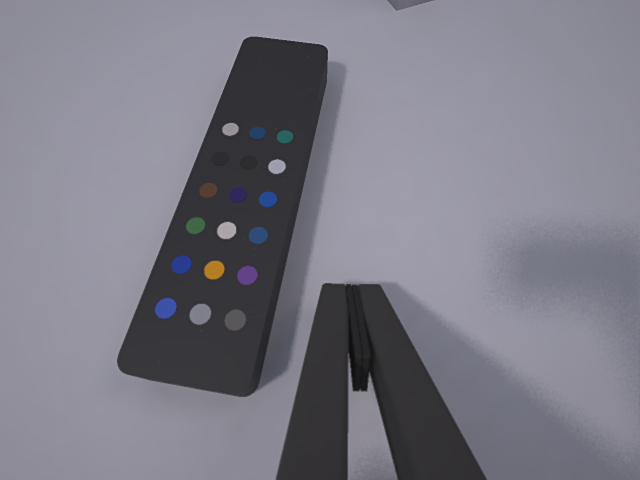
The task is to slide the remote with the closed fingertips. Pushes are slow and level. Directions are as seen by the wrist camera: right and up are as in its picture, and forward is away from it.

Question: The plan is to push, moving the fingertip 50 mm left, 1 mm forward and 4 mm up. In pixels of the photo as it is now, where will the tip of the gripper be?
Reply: (213, 286)

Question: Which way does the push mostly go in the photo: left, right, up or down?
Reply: left

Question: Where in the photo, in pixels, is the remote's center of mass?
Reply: (249, 183)

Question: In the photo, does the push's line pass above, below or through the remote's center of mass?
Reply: Below it

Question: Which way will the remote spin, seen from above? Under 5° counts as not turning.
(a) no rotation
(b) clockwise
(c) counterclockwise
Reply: b

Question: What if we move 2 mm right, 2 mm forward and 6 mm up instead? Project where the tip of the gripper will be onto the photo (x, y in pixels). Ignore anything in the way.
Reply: (356, 280)

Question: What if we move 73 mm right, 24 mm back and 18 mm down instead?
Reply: (601, 371)

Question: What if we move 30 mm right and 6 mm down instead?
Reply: (434, 314)
